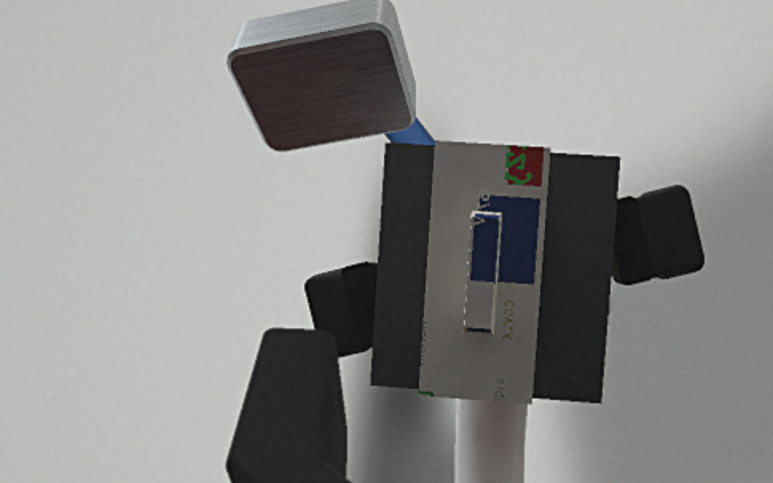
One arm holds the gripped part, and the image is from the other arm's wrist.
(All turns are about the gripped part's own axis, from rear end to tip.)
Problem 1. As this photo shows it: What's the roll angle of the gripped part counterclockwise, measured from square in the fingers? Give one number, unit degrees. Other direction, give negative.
-18
